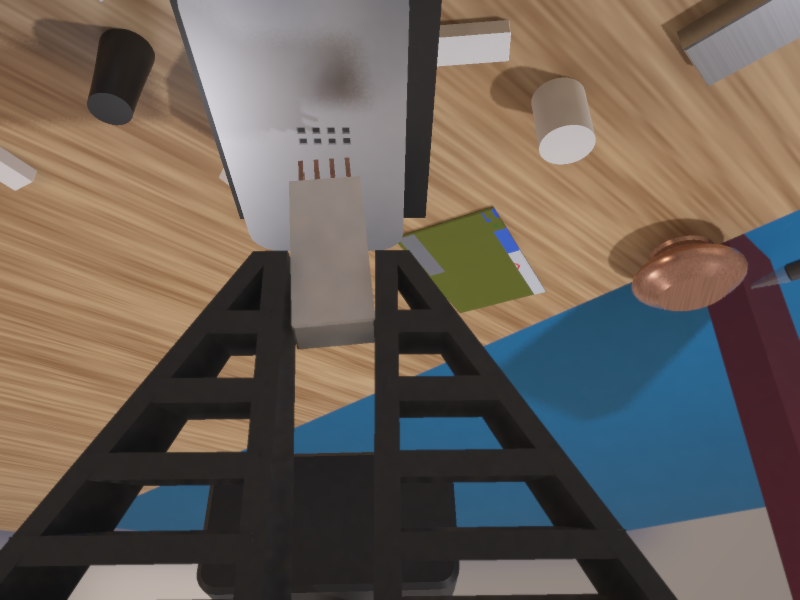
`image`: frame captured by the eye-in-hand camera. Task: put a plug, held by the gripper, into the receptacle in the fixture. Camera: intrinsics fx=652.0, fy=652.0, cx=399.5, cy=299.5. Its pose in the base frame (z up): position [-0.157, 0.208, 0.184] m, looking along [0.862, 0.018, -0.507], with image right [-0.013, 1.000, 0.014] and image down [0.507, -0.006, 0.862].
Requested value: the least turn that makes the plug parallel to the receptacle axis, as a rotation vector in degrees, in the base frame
[6, 5, 0]

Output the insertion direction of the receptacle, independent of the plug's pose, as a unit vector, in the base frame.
[0.00, 0.00, -1.00]

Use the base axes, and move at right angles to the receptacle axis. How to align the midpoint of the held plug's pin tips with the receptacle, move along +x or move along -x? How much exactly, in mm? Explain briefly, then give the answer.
Move right ≈ -0.4 mm, along [0.13, 0.99, 0.00]
Move farther from the camera ≈ 0.6 mm, along [0.99, -0.13, 0.00]
x: -0.4 × 0.13 + 0.6 × 0.99 = 0.5 mm
=> +x, 0.5 mm

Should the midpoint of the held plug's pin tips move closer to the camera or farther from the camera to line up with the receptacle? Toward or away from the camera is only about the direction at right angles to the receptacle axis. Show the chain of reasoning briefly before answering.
Tip at (324, 166), receptacle at (324, 136)
Gap along the axis ≈ 7.5 mm
Pushed straight in, it lands at (326, 133)
Its miss has a component of 2.7 px closer to the camera
Scale that way ≈ 4.17 px/mm
Offset = 2.7 / 4.17 = 0.6 mm
=> Farther

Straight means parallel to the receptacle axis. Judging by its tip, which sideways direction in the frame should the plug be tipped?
Right

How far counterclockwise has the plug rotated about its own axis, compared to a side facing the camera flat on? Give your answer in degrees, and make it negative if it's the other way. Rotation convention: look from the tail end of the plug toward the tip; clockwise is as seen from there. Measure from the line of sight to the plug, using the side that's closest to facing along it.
2

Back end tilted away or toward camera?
toward

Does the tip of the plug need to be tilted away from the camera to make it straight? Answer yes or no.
no

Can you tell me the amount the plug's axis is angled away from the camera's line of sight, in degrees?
43 degrees

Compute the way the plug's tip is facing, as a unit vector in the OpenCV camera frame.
[-0.11, -0.81, 0.58]
